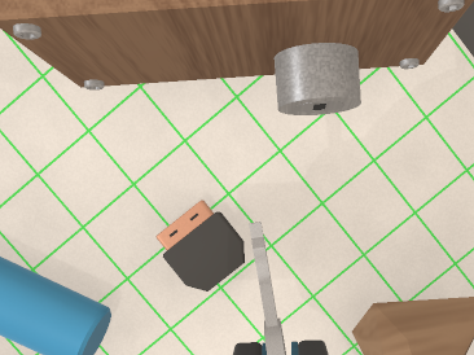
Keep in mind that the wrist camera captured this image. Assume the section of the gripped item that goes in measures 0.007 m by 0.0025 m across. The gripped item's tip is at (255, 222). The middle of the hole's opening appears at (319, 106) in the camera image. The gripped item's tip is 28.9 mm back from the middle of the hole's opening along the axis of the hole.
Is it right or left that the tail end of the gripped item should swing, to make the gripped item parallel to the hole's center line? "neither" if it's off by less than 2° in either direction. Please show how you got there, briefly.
Tip at (255, 222)
20 mm back along its center line: (270, 316)
If it were straight, that would be at (262, 318)
The difference has a component of 7.9 px right
At about 4.73 px/mm, that's 7.9 / 4.73 = 1.7 mm
Its tail end leans asin(1.7 / 20) = 5° that way, so its tip points left
So: left
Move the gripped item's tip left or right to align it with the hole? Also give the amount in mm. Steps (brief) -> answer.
Tip at (255, 222), hole at (319, 106)
Gap along the axis ≈ 28.9 mm
Pushed straight in, it lands at (243, 78)
Its miss has a component of 72.8 px left
Scale that way ≈ 4.39 px/mm
Offset = 72.8 / 4.39 = 16.6 mm
So: 16.6 mm right
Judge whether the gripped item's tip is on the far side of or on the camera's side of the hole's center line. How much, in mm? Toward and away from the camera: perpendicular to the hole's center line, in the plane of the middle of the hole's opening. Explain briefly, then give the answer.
Tip at (255, 222), hole at (319, 106)
Gap along the axis ≈ 28.9 mm
Pushed straight in, it lands at (243, 78)
Its miss has a component of 33.8 px towards the camera
Scale that way ≈ 0.99 px/mm
Offset = 33.8 / 0.99 = 34.1 mm
So: 34.1 mm to the camera's side
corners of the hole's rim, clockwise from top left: (314, 104), (326, 103), (324, 109), (312, 110)
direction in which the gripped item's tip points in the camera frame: [-0.15, -0.97, -0.20]
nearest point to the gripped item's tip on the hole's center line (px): (327, 221)
